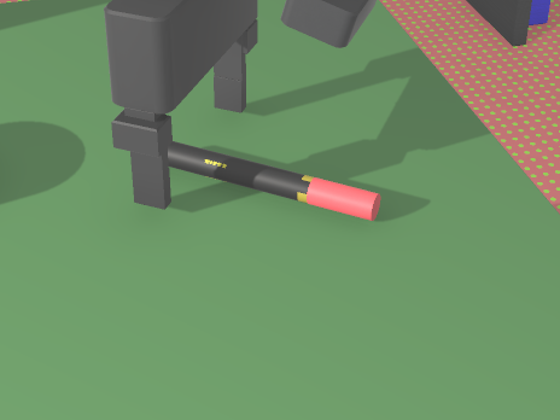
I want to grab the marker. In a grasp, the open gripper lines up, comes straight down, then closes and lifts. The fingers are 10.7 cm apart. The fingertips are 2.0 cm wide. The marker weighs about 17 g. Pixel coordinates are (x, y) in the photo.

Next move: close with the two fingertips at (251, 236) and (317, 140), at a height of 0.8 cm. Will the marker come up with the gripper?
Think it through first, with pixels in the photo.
Way in: clear.
The fingers overlap it by 0.8 cm from their tips.
Width at the pads: 1.6 cm
Once gripped, the pads press on it head-on.
Weight: about 17 g
Center of mass: (266, 178), 1.4 cm horizontally from the middle of where it's gripped
The pads can hold that.
Answer: Yes.
